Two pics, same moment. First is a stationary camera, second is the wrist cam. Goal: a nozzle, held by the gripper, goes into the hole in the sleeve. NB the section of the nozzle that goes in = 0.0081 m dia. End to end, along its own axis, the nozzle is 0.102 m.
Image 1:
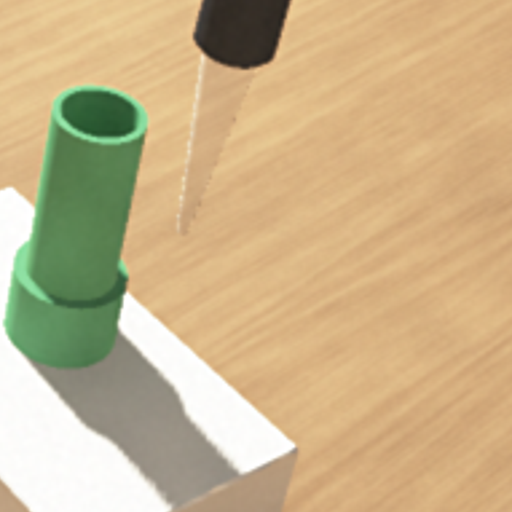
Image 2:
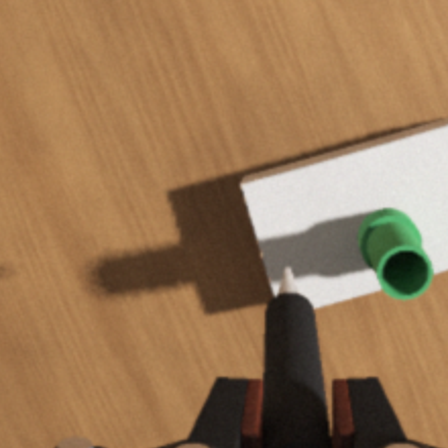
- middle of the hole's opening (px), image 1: [100, 113]
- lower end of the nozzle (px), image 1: [182, 232]
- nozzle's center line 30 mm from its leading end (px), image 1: [229, 60]
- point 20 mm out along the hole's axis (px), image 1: [120, 9]
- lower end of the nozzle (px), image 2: [287, 270]
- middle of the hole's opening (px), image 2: [405, 273]
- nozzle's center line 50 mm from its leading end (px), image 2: [291, 344]
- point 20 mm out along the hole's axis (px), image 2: [415, 293]
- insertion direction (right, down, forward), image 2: [0.00, 0.00, 1.00]
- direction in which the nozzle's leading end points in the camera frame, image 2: [-0.03, -0.07, 1.00]
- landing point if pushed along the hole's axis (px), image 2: [287, 268]
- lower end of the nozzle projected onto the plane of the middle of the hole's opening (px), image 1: [179, 243]
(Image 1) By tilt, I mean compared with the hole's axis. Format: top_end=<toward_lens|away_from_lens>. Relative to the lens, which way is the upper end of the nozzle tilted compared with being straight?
top_end=away_from_lens
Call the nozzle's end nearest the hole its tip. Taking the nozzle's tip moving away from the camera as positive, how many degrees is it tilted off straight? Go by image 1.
-3.3°
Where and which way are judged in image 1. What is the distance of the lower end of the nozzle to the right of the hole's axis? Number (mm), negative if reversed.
16
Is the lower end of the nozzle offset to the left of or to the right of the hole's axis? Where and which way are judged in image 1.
right
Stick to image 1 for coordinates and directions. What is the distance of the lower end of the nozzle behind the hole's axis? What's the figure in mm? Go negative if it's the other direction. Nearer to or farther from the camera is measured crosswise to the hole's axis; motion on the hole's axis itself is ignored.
-28
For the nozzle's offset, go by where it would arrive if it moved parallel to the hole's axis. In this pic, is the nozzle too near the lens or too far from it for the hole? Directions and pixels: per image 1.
Too near
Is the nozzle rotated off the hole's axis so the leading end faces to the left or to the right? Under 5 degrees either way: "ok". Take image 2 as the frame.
ok
